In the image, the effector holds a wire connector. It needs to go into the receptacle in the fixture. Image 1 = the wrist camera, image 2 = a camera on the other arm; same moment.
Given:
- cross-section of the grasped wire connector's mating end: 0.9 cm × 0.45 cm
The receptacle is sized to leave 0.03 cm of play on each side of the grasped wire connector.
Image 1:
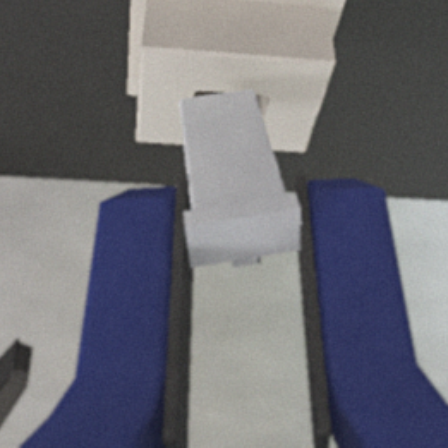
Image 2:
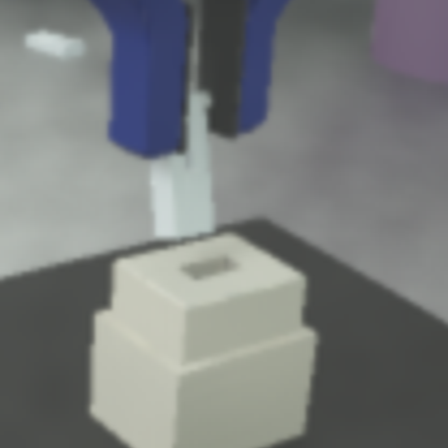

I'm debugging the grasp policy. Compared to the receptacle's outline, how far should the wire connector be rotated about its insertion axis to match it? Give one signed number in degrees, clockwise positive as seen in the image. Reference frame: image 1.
10°
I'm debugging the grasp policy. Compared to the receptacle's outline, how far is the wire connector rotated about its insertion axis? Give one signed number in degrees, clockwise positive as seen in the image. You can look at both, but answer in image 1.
-10°
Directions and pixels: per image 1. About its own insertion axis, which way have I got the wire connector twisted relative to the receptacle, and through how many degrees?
Counterclockwise, through 10 degrees.
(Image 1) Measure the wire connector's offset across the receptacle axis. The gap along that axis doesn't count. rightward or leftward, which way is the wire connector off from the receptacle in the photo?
leftward
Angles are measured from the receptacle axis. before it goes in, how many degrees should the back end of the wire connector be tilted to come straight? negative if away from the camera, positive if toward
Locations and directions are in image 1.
-19°
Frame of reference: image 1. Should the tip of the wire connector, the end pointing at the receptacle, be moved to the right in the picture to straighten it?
Yes
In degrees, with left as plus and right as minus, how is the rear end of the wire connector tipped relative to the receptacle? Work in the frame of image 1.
-7°
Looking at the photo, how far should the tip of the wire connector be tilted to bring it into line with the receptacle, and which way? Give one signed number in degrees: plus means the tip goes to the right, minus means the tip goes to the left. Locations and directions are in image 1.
7°
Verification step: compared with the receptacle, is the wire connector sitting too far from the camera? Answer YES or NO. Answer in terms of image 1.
NO
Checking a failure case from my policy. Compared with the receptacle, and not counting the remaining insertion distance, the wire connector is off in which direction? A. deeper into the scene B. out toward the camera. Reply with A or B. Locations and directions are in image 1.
B
